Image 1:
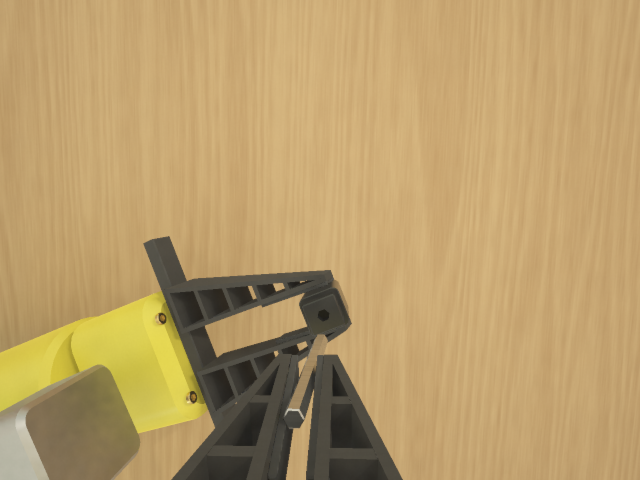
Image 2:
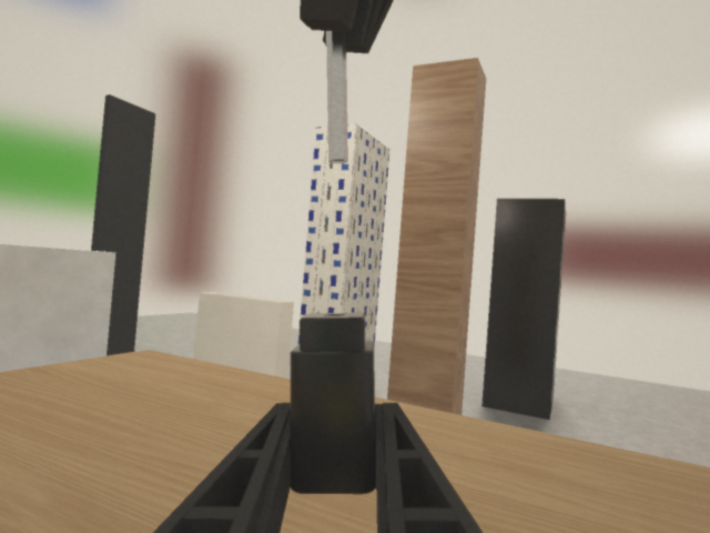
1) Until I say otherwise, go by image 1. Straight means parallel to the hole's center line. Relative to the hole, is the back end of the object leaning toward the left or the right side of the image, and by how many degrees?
Toward the left side, 3.1 degrees

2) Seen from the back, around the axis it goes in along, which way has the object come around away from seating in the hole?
Clockwise

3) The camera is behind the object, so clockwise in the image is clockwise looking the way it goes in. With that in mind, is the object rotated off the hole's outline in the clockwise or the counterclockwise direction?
It's rotated off in the clockwise direction.

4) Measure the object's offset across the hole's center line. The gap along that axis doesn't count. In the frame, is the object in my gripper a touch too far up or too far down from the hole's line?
down
